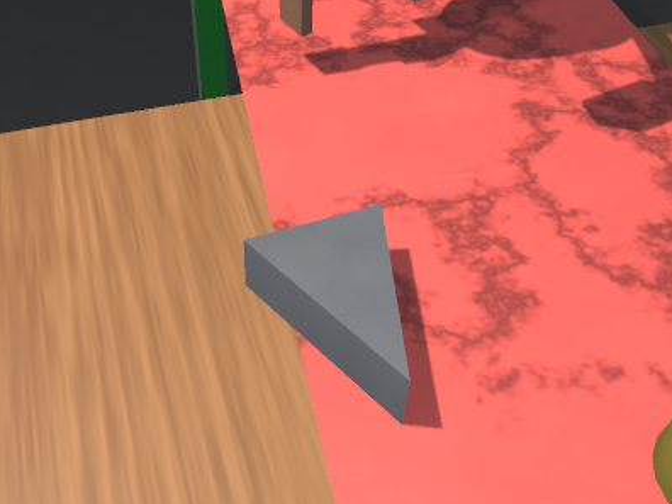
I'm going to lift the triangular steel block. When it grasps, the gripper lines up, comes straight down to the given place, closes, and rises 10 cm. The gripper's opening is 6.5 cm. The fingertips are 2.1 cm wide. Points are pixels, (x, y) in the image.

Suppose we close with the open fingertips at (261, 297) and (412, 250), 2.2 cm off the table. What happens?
It's held firmly, and lifts cleanly.
